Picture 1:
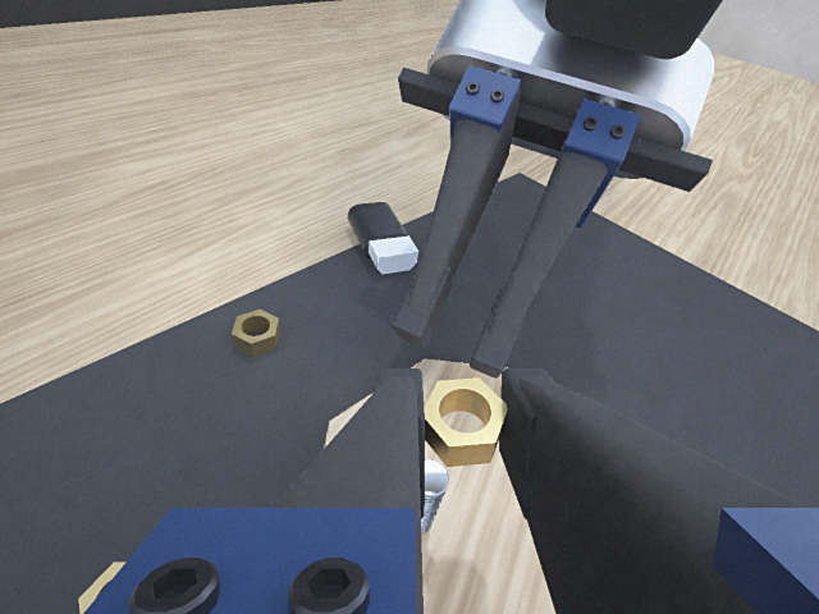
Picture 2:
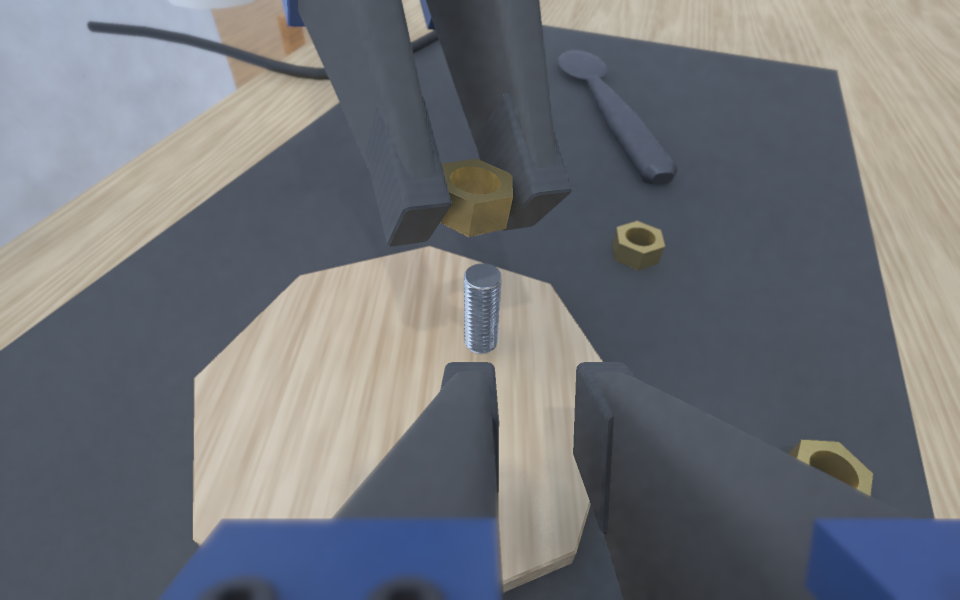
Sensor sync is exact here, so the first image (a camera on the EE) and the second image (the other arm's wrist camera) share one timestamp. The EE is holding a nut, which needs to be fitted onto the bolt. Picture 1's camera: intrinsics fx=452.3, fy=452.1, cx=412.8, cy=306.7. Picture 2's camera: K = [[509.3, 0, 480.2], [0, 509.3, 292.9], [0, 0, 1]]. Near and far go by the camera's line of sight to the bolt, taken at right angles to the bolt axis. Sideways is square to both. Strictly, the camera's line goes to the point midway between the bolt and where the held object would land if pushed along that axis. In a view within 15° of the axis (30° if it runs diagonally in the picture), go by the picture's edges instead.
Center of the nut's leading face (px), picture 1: (462, 431)
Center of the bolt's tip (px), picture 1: (430, 476)
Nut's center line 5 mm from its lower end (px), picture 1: (463, 419)
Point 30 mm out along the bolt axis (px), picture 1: (453, 410)
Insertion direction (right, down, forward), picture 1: [-0.13, 0.71, 0.69]
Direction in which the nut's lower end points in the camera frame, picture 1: [0.00, 0.73, 0.69]
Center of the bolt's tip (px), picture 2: (482, 275)
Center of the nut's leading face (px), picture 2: (470, 213)
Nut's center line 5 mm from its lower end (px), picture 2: (473, 193)
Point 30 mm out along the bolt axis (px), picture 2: (485, 173)
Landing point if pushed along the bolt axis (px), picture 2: (470, 280)
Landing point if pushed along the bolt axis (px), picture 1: (445, 475)
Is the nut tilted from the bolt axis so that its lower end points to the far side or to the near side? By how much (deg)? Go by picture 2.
Near side, 2°
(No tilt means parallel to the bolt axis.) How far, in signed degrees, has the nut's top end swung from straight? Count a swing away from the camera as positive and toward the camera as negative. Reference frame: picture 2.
+2°
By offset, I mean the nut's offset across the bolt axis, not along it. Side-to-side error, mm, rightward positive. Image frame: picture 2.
-3 mm
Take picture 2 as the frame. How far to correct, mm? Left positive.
-3 mm
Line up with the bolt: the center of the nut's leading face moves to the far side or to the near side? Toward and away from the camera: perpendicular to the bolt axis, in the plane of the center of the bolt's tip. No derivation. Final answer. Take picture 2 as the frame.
Far side
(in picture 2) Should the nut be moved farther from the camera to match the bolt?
Yes
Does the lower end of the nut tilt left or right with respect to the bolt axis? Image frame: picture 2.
Left
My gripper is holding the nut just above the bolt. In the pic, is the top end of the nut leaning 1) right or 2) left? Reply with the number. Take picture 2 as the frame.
1
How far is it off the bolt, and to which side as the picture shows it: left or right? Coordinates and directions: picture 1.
3 mm to the right
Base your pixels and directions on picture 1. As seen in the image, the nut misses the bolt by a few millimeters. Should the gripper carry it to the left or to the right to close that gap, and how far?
To the left, 3 mm
